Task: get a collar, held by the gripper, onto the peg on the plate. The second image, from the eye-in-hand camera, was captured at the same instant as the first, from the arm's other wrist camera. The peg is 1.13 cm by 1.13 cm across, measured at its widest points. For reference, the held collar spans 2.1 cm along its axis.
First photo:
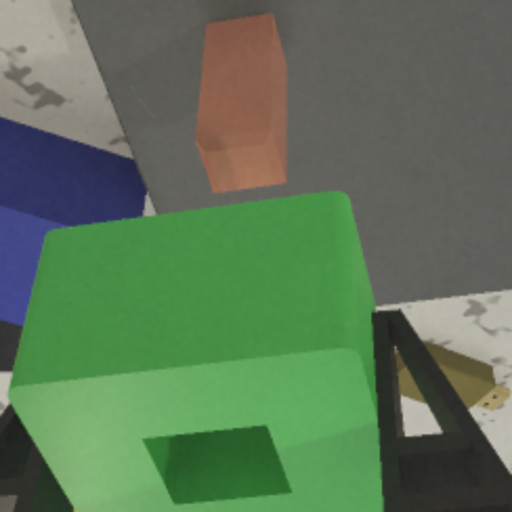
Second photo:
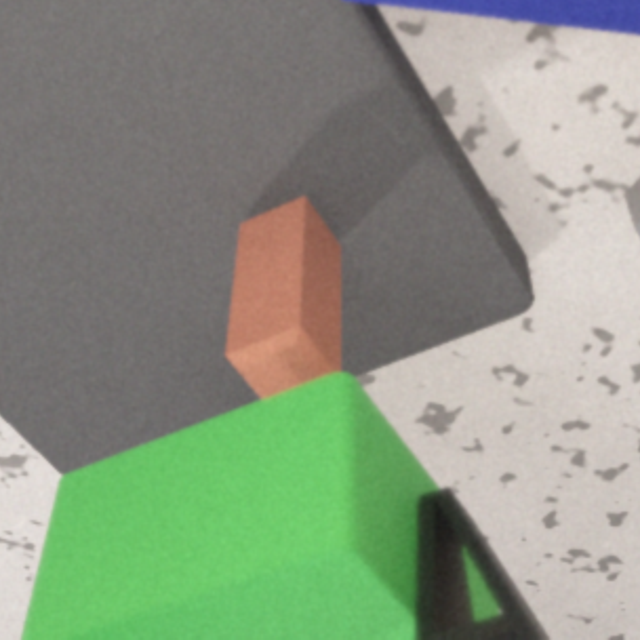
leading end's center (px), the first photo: (227, 306)
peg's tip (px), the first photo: (241, 168)
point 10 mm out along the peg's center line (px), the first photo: (238, 221)
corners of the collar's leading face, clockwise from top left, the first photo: (41, 229), (346, 186), (392, 375), (128, 405)
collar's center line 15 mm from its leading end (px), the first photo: (221, 415)
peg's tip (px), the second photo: (283, 375)
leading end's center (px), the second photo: (281, 520)
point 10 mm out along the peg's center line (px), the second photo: (279, 435)
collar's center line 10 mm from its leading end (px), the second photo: (277, 599)
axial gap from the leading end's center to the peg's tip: 23.4 mm
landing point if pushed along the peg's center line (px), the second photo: (289, 370)
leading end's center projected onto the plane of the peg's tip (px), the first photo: (234, 172)

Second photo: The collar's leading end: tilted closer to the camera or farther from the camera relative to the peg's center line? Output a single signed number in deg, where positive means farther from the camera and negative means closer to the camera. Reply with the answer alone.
0

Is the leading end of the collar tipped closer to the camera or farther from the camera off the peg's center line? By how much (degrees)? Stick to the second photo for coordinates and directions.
0°

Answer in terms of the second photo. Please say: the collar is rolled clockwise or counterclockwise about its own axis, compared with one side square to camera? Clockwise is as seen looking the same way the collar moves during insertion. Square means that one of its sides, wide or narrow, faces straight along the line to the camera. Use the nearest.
counterclockwise

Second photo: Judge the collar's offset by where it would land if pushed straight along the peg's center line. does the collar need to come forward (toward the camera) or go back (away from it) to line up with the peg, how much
back, 1.1 mm

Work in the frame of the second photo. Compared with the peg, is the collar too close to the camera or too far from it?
Too close

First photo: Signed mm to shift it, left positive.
-1.0 mm

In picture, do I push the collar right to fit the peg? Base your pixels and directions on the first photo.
Yes
